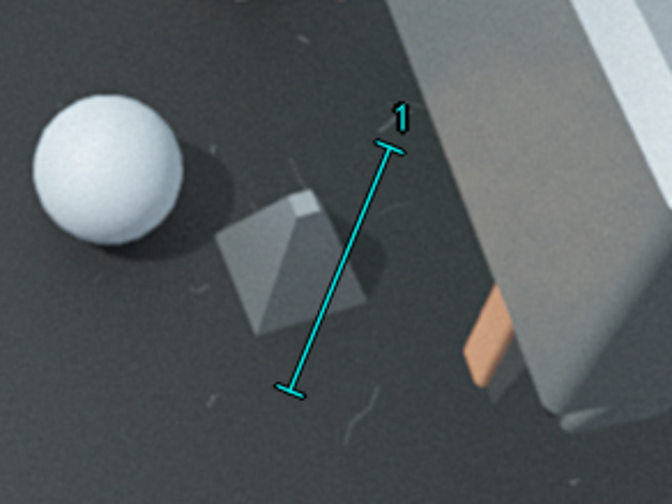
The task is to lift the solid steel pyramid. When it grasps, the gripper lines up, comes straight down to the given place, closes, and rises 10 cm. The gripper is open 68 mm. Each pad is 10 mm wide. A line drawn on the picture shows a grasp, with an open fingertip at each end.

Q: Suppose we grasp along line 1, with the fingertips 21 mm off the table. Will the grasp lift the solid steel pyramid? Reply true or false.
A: false
